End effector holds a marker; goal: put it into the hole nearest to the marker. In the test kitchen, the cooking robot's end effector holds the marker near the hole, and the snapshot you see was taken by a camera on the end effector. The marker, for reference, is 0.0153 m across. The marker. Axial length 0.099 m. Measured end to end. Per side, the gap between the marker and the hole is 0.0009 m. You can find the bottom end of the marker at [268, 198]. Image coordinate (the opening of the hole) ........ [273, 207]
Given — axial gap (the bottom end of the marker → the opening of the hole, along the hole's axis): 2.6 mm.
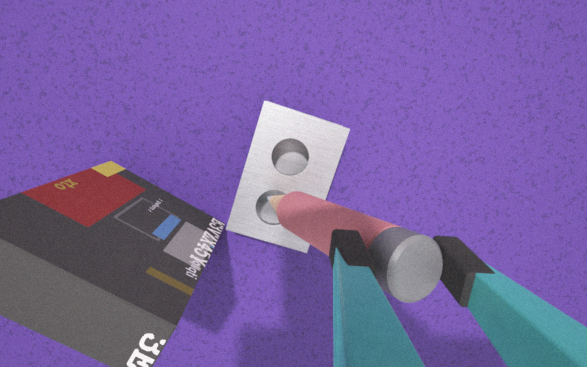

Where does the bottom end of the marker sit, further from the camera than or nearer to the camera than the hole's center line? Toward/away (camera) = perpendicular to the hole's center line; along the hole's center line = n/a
nearer
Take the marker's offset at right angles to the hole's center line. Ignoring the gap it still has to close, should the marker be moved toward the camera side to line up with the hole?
No
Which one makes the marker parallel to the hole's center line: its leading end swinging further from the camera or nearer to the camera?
nearer
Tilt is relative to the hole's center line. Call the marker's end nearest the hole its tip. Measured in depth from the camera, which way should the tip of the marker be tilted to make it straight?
Toward the camera
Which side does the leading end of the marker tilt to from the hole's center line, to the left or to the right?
left
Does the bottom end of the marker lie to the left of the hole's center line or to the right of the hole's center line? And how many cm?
0.29 cm left
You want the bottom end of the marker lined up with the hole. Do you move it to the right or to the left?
right
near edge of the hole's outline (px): [275, 190]
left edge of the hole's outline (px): [255, 205]
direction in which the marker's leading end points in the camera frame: [-0.40, -0.12, 0.91]
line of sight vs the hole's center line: 16°
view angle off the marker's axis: 21°
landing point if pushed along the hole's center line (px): [268, 196]
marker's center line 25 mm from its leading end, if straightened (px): [266, 214]
